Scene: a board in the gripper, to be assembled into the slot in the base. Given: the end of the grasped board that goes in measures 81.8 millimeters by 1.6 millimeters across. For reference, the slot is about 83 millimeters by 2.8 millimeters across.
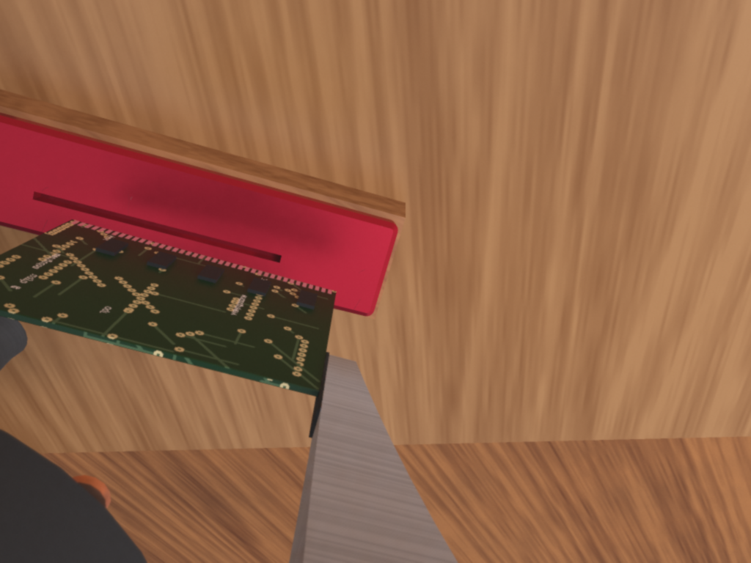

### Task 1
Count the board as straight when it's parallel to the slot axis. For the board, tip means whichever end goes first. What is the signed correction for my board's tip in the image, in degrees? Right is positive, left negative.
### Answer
-4°
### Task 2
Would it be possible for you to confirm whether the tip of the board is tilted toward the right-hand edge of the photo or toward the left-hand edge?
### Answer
It is tilted toward the right-hand edge.
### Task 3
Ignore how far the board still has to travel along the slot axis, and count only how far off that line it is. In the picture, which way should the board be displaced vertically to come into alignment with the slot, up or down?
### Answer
Up
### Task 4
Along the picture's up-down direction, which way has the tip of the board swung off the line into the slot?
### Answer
Upward
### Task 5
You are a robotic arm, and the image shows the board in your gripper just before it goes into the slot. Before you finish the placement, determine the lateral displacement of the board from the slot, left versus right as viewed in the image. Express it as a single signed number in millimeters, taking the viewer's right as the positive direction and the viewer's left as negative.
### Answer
+19.2 mm
